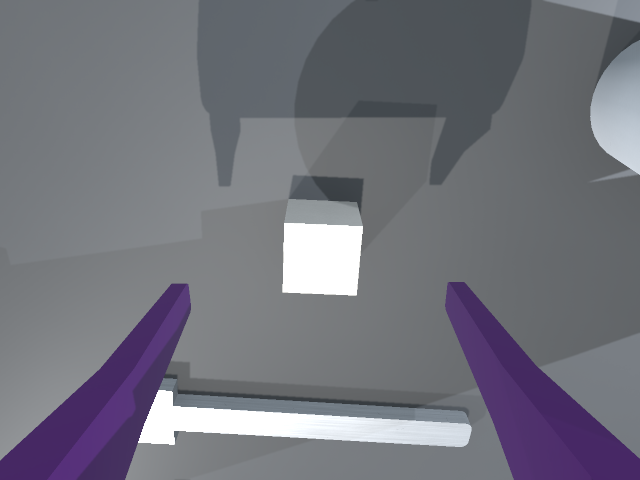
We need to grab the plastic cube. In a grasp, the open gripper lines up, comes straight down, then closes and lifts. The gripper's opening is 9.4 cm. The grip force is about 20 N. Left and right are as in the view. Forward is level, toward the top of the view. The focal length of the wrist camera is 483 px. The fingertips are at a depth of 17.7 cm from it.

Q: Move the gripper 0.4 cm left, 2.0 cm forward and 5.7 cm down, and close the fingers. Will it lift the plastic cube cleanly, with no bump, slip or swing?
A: No

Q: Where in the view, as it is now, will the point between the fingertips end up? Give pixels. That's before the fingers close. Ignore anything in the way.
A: (309, 196)

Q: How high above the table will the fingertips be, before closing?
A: 1.6 cm
